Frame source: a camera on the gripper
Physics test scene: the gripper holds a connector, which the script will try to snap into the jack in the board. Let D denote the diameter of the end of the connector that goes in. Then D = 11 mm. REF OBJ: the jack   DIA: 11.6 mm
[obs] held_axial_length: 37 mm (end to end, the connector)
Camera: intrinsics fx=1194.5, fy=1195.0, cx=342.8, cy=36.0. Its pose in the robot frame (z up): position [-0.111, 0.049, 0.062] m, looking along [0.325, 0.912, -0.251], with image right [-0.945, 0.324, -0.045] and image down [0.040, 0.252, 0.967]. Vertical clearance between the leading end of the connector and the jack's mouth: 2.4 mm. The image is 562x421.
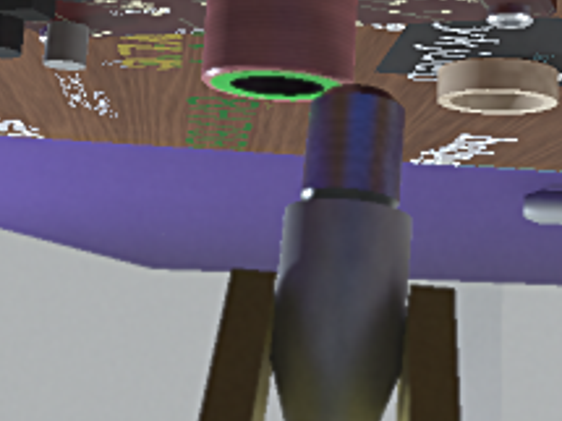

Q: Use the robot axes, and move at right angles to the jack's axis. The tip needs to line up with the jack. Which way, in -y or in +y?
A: +y
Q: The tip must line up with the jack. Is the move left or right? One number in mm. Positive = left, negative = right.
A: +9.6
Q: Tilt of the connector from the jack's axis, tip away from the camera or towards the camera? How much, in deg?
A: away, 7.4°
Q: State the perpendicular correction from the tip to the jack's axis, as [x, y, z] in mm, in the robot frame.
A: [11.9, 4.2, 0.0]
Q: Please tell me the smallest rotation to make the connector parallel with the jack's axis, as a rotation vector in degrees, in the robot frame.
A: [-8, 0, 0]
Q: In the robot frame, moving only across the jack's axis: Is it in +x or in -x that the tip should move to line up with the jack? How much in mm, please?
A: +x, 11.9 mm
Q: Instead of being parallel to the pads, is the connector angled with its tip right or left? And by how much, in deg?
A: 0.0°
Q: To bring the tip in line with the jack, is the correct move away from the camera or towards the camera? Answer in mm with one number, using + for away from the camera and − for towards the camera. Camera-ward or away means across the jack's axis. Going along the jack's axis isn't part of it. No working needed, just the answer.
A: +8.2
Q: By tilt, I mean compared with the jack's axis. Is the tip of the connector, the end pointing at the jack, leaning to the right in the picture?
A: Yes
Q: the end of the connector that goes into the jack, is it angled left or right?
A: right
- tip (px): [358, 95]
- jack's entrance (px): [277, 85]
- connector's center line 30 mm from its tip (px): [335, 364]
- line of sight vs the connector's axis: 70.7°
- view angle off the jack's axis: 78.0°
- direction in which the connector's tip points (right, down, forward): [0.09, -0.92, 0.37]
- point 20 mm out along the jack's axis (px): [267, 252]
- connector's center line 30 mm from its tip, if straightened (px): [347, 367]
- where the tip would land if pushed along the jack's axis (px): [359, 75]
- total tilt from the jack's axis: 7.9°
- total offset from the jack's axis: 12.6 mm
